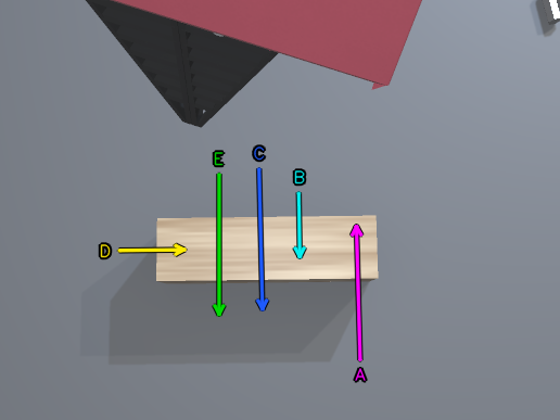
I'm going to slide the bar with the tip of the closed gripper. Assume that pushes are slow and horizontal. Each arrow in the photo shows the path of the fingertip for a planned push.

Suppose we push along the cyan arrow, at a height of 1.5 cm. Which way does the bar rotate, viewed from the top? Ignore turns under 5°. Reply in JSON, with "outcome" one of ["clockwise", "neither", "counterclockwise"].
{"outcome": "clockwise"}
